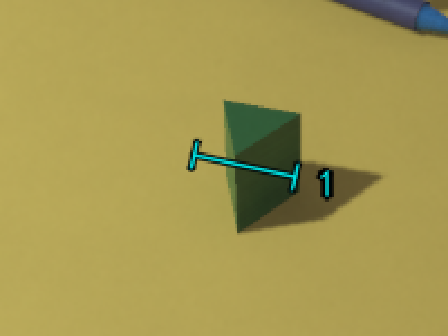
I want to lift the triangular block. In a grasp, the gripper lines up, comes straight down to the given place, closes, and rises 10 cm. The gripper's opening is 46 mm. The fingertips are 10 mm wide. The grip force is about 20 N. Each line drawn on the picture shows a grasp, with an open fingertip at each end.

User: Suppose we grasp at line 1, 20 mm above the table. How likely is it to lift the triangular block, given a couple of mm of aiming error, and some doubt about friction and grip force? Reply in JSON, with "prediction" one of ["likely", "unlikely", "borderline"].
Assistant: {"prediction": "likely"}
